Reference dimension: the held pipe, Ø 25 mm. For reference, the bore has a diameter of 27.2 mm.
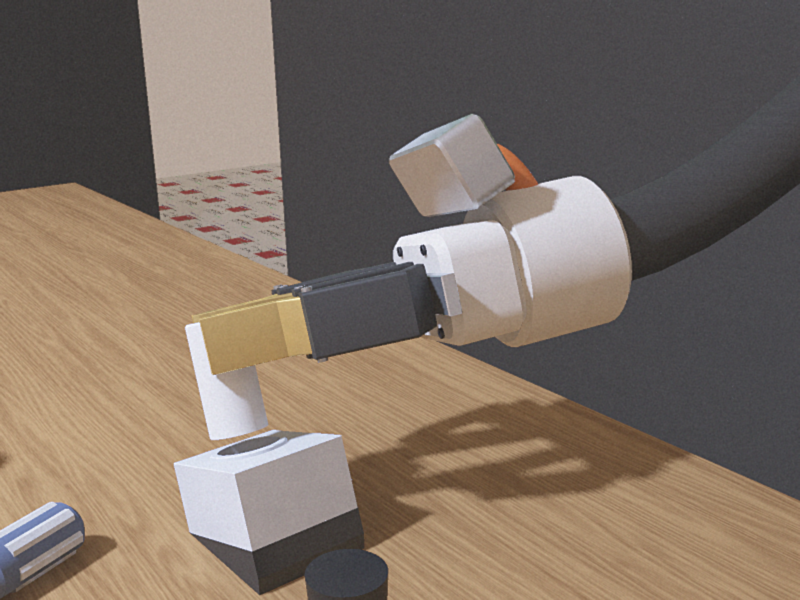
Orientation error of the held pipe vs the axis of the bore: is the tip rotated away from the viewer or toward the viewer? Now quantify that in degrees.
toward, 2°
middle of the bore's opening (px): (248, 445)
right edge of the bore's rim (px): (279, 437)
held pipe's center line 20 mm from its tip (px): (229, 385)
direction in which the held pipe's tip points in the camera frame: [0.21, 0.98, 0.03]
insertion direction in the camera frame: [0.21, 0.98, 0.06]
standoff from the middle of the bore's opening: 6.9 mm
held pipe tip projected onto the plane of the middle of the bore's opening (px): (243, 447)
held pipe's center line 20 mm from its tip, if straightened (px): (228, 385)
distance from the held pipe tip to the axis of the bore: 2.4 mm
